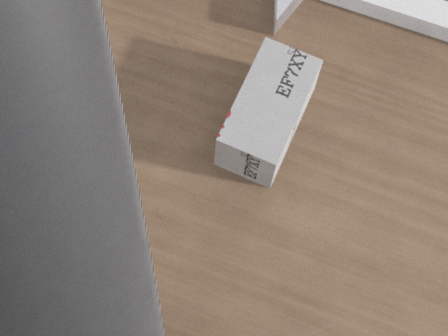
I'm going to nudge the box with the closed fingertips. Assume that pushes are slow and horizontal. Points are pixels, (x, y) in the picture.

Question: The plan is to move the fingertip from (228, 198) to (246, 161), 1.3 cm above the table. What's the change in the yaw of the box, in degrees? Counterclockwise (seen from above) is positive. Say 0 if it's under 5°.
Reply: 0
